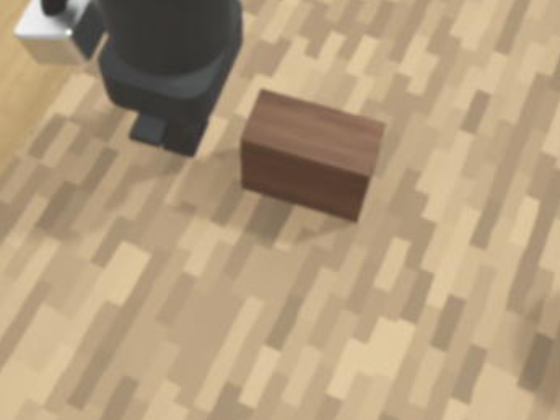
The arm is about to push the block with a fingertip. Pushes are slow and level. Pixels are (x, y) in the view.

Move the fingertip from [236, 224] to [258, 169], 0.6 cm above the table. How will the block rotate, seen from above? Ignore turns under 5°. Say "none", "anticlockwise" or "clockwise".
clockwise
